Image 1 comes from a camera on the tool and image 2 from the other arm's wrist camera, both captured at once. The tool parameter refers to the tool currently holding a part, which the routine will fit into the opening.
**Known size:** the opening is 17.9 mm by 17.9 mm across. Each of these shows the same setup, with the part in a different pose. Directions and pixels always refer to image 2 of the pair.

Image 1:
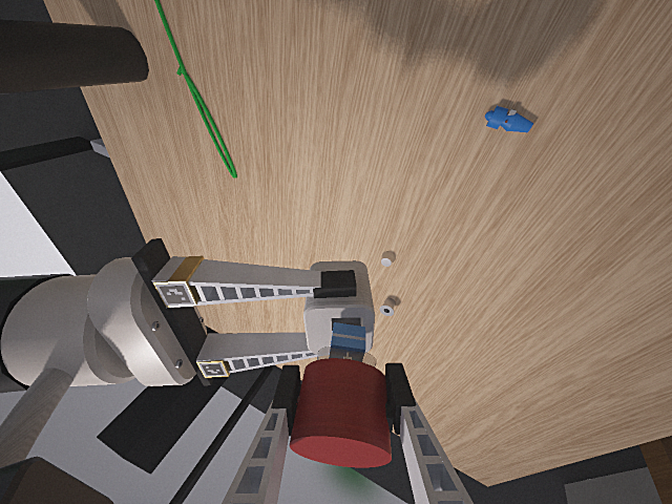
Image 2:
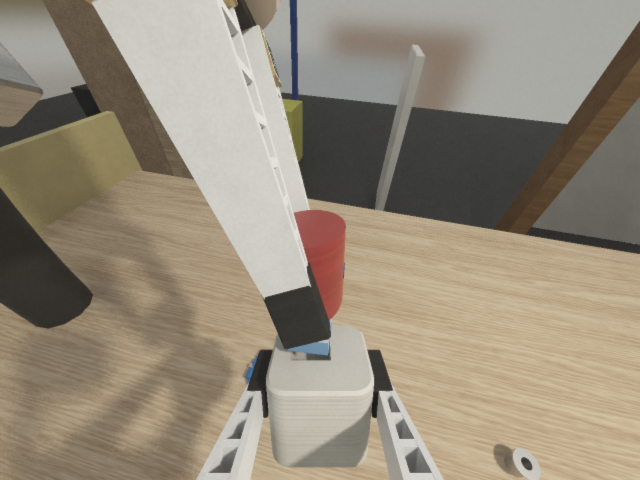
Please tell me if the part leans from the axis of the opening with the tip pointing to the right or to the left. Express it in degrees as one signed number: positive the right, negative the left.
0
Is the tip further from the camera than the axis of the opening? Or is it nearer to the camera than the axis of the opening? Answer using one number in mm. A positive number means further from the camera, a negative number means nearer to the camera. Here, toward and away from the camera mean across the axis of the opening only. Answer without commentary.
0.0
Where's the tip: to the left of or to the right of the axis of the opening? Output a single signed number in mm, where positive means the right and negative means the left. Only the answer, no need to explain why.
0.1
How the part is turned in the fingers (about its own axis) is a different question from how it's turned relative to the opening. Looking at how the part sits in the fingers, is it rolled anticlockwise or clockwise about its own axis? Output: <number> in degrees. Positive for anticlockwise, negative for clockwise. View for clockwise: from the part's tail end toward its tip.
-8
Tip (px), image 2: x=311, y=338

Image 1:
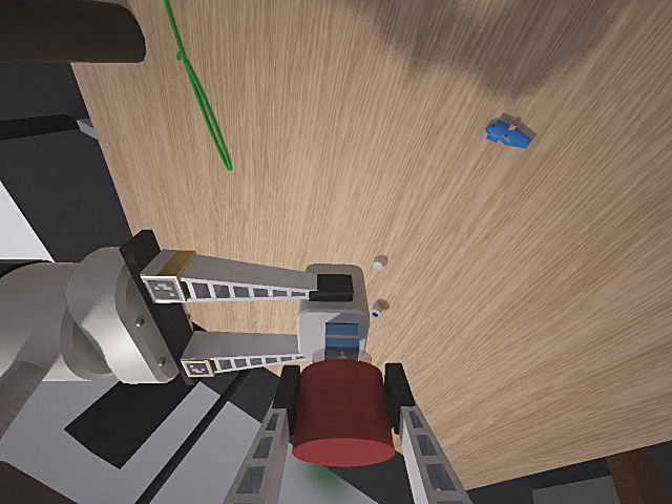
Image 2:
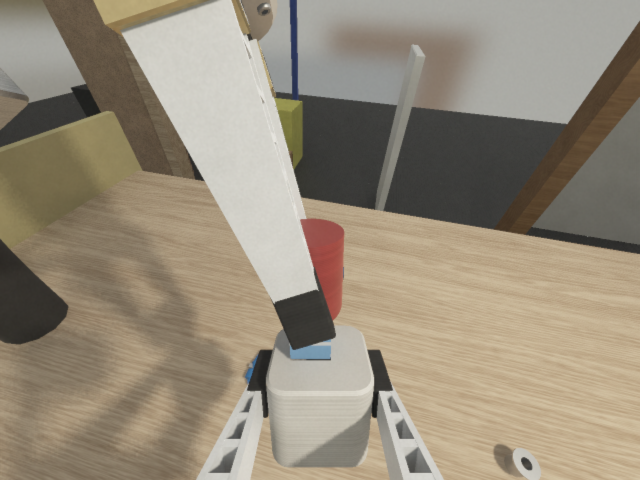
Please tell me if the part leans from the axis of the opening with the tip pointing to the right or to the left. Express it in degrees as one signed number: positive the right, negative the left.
0
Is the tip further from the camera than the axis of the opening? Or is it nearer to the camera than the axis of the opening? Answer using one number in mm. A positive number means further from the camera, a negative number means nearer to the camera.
-0.1
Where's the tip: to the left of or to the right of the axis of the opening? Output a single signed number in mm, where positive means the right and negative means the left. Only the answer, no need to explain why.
0.0
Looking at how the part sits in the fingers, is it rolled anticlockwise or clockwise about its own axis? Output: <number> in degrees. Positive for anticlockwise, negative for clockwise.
-4
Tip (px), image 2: x=311, y=345

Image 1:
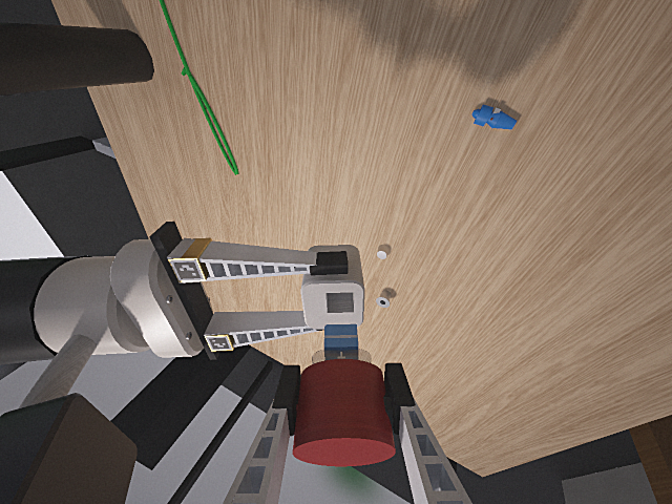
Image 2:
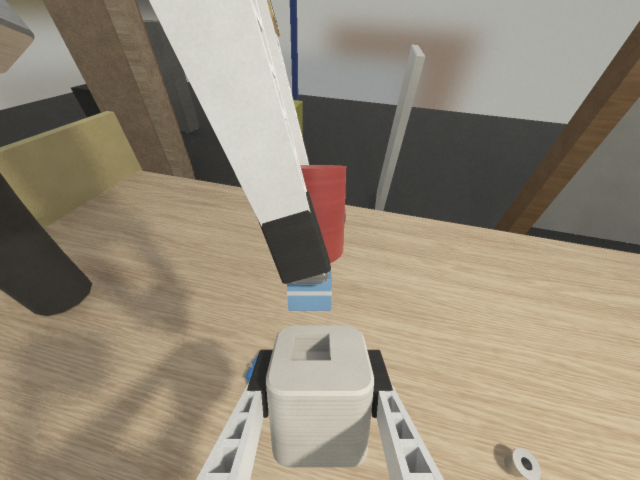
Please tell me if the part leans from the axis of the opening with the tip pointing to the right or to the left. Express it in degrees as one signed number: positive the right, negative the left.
0
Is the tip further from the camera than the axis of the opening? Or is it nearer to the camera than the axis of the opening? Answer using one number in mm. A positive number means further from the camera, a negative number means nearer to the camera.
0.0
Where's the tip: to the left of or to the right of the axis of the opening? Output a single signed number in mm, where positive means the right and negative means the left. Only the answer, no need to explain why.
0.0
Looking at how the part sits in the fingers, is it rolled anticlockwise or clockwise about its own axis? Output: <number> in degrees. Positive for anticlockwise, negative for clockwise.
0
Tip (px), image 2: x=310, y=299

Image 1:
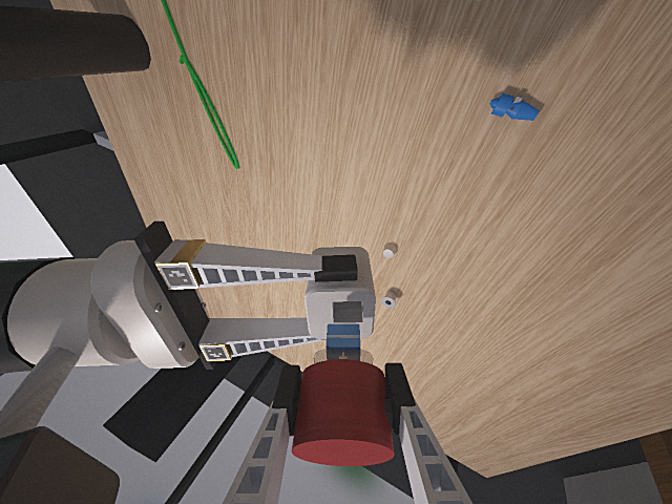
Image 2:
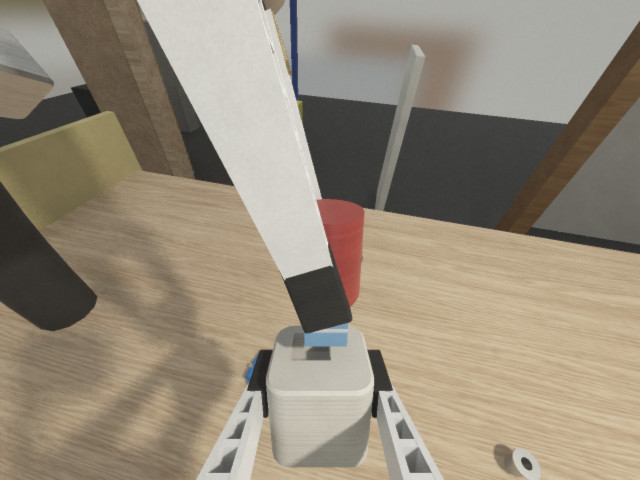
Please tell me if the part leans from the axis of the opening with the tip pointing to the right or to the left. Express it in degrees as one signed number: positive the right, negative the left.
0
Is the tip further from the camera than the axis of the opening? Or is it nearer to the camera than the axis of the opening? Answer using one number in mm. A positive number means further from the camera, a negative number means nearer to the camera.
-2.9
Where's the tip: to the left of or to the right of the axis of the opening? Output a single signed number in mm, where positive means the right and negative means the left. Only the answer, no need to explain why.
6.6
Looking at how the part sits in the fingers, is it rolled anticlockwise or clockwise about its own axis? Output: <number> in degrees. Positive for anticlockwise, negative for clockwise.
0
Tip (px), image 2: x=325, y=332
